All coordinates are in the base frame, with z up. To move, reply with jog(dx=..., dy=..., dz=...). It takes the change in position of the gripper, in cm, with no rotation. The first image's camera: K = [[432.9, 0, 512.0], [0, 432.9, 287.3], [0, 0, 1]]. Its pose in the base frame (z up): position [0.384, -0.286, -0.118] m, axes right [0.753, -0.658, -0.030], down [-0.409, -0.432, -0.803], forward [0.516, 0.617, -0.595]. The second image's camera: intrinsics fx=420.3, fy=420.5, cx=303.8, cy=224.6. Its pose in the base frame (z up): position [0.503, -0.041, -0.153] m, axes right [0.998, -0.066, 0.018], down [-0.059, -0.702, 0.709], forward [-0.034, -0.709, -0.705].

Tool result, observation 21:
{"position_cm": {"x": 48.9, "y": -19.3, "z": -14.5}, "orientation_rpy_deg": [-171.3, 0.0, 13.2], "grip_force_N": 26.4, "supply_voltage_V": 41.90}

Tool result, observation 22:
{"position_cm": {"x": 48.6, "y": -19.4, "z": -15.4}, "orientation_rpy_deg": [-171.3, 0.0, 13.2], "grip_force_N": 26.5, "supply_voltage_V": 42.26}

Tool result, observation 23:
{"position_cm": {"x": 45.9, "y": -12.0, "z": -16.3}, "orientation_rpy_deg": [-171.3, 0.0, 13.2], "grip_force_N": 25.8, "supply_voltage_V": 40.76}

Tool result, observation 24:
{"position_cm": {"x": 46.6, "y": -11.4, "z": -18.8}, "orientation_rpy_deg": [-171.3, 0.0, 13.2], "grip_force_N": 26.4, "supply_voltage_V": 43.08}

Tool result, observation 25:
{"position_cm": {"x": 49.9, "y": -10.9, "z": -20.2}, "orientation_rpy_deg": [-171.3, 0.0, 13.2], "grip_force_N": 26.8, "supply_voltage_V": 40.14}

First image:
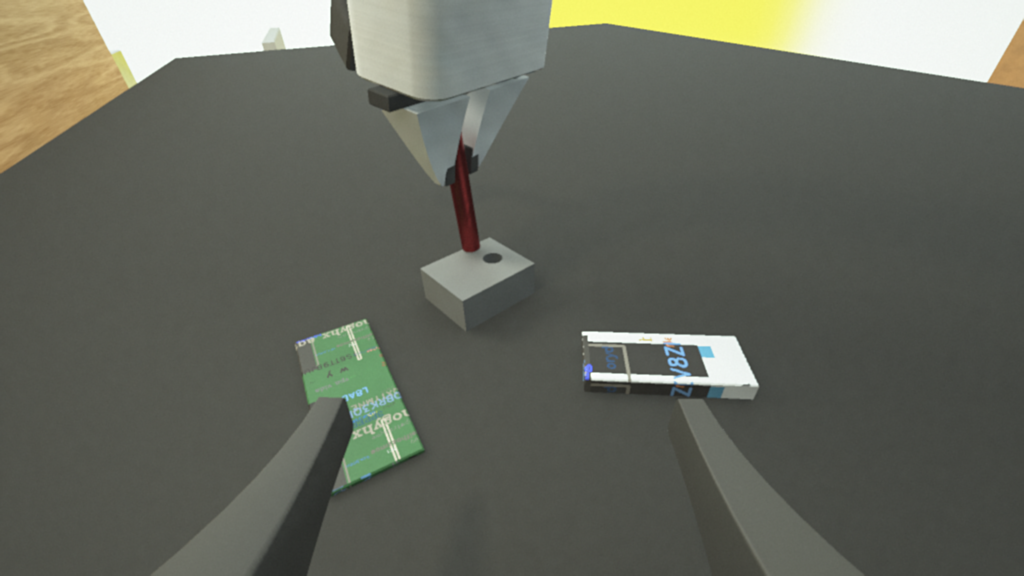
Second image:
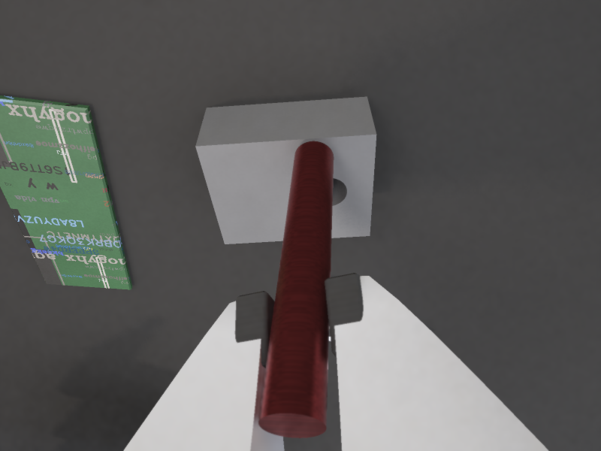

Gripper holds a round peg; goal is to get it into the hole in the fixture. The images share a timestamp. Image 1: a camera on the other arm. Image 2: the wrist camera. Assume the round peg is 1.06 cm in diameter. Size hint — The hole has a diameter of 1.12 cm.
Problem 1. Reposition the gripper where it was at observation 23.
jog(dx=-4.0, dy=-1.1, dz=3.9)
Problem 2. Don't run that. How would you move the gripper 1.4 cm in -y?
jog(dx=0.0, dy=-1.4, dz=0.0)
